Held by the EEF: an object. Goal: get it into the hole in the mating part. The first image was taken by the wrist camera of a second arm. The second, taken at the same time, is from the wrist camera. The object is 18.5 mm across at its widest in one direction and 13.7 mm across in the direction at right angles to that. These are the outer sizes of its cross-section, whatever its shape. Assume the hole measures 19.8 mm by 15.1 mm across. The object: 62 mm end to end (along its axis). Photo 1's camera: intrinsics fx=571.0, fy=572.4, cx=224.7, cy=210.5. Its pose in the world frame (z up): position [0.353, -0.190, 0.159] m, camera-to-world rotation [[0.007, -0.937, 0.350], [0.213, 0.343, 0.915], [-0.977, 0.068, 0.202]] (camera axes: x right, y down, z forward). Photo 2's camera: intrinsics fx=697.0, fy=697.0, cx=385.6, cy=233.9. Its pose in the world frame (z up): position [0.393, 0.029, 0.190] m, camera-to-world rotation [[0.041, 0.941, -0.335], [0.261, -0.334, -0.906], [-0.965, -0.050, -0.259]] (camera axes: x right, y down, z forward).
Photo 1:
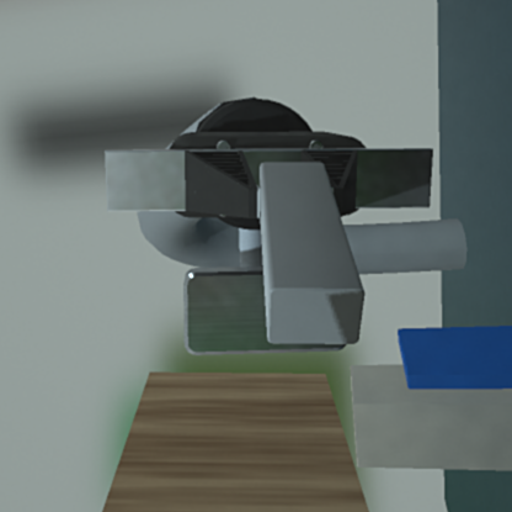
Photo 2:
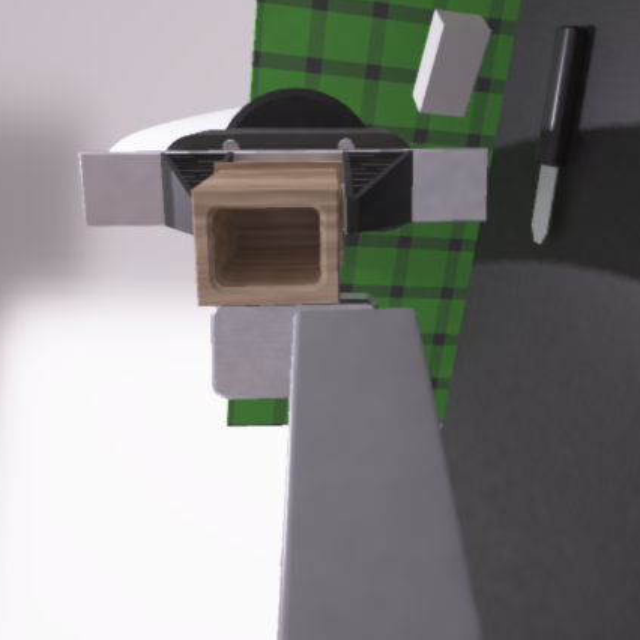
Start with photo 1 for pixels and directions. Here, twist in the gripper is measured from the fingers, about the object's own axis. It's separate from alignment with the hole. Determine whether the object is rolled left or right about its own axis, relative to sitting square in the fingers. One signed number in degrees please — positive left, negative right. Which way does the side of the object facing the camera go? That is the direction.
1

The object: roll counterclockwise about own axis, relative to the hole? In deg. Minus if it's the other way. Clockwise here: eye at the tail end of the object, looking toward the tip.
0

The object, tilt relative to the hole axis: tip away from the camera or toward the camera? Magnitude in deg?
Away, 17°

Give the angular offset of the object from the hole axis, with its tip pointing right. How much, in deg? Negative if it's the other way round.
-3

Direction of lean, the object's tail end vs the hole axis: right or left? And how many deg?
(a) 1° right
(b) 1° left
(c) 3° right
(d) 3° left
c

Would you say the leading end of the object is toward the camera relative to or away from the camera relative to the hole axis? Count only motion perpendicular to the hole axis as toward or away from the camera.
Toward

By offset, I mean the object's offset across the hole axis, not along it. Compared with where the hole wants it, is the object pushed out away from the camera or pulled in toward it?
Pulled in
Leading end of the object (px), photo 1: (315, 318)
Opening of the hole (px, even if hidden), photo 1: (237, 437)
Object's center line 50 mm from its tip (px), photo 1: (294, 202)
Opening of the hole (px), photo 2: (267, 248)
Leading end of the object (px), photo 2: (355, 344)
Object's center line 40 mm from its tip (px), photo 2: (372, 580)
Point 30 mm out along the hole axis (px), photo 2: (250, 292)
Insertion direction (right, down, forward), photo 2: [-0.09, -0.19, 0.98]
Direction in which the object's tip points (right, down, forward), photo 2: [-0.08, -0.48, 0.87]
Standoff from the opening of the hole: 25.8 mm
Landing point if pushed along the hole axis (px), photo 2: (349, 297)
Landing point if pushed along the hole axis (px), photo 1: (336, 379)

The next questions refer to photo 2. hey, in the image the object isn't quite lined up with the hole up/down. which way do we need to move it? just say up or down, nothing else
up

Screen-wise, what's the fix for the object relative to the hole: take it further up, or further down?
Take it further up on the screen.
